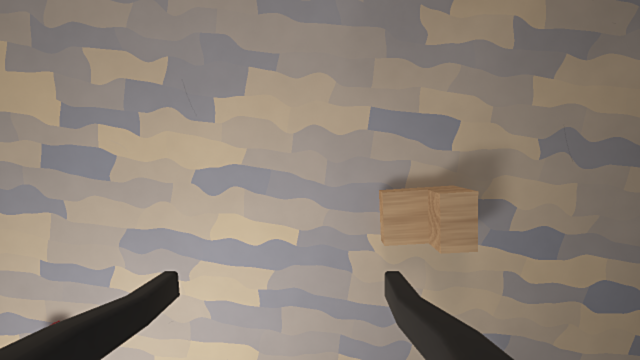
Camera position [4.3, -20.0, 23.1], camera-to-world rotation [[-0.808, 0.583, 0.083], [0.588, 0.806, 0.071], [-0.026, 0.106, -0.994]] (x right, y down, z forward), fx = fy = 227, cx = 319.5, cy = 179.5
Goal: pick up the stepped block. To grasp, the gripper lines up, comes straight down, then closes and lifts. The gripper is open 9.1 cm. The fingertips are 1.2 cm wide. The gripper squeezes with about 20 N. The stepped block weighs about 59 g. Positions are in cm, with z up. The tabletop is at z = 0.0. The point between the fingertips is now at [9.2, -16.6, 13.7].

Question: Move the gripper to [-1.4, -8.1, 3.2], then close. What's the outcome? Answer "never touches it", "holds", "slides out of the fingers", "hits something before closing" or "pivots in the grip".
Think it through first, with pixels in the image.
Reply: Open fingertips: [404, 226] and [508, 226]
Their height above the table: 3.2 cm
Way in: clear.
The fingers overlap it by 0.6 cm from their tips.
Width at the pads: 3.1 cm
Once gripped, the pads press on it head-on.
Weight: about 59 g
Center of mass: [431, 216], 1.3 cm horizontally from the middle of where it's gripped
The pads can hold that.
Answer: holds
